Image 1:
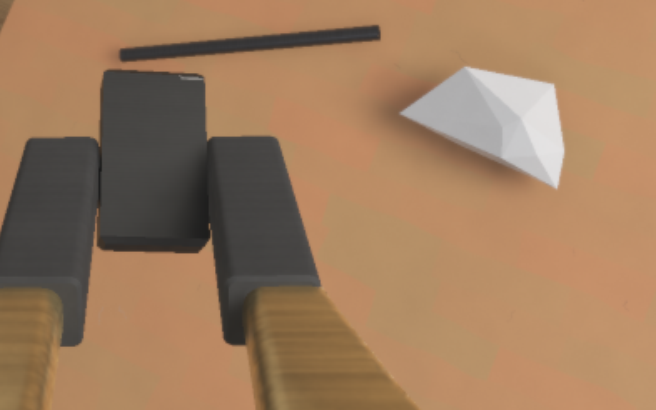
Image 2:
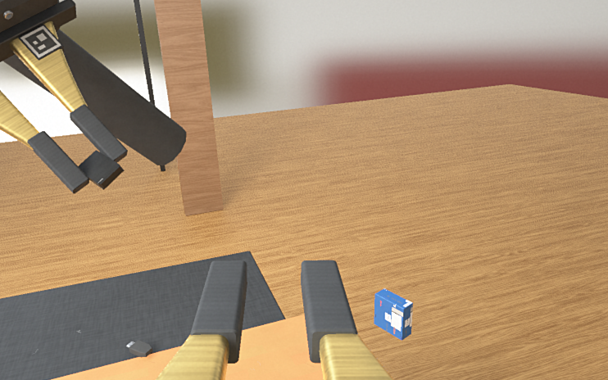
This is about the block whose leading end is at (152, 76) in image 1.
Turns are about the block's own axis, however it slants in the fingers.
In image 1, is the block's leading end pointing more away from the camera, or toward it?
away

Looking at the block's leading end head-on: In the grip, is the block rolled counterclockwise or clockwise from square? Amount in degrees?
7.8° counterclockwise

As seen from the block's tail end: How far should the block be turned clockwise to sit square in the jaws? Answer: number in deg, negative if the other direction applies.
-7.8
